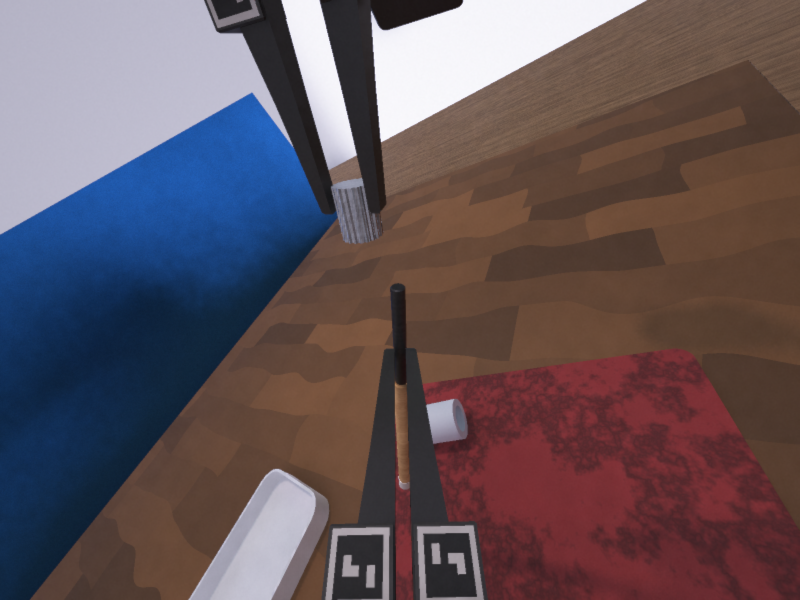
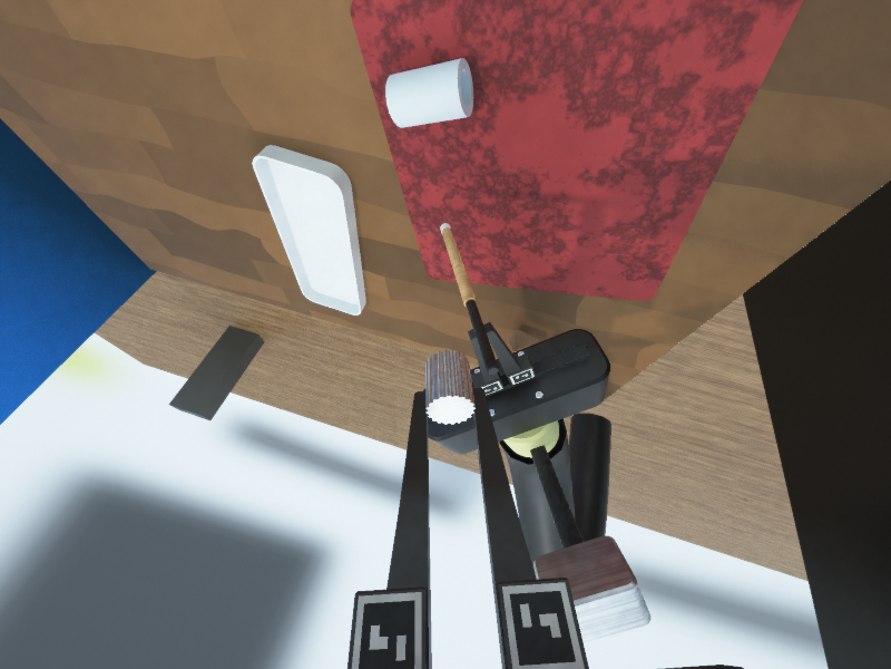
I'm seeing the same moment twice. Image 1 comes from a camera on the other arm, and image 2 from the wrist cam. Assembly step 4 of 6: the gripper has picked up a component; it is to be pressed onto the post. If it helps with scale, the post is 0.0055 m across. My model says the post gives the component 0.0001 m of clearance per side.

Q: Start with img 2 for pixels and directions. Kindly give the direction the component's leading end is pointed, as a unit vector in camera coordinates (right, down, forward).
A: [-0.04, -0.67, 0.74]
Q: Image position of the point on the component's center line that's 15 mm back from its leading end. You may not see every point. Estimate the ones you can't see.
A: [449, 397]
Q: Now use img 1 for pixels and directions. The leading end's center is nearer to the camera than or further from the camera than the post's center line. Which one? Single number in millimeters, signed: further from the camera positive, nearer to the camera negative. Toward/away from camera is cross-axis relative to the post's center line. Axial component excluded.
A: 26
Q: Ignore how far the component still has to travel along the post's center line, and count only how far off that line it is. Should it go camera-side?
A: Yes.
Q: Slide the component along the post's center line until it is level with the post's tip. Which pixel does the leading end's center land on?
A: [365, 256]
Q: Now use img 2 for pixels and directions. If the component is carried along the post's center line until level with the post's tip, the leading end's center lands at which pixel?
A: [444, 348]
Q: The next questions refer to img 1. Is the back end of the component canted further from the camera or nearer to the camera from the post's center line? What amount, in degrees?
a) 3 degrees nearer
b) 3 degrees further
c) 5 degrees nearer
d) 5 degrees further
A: b
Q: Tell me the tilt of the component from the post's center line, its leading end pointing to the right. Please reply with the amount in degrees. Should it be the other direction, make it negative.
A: 5
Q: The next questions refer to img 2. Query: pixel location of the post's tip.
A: [493, 371]
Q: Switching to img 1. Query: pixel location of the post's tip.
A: [397, 286]
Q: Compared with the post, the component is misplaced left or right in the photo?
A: Left
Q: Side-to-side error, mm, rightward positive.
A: -12 mm
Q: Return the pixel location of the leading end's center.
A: [363, 235]
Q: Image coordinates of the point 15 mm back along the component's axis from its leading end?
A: [355, 198]
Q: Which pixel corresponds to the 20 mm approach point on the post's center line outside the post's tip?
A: [395, 233]
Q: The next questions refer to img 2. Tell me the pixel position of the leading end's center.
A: [447, 364]
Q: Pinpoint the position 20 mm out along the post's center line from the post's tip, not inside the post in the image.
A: [505, 409]
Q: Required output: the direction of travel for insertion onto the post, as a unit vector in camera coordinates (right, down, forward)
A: [-0.15, -0.66, 0.74]
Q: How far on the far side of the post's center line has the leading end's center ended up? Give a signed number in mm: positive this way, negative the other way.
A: -22
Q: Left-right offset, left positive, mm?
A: 17 mm
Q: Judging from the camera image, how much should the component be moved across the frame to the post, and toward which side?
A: 17 mm toward the right
